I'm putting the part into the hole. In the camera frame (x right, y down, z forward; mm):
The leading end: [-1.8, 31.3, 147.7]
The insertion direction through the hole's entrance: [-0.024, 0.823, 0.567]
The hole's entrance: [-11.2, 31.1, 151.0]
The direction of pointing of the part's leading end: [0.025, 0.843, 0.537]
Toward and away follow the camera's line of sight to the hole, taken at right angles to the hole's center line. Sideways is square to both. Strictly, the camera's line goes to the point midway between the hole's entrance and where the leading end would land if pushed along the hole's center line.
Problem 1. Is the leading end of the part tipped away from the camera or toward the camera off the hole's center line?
toward
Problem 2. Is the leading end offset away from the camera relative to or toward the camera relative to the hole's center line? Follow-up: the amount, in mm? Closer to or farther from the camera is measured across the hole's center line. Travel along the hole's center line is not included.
toward, 3.1 mm
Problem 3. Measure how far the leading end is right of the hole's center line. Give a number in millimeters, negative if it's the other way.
+9.3
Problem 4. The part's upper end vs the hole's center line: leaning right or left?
left
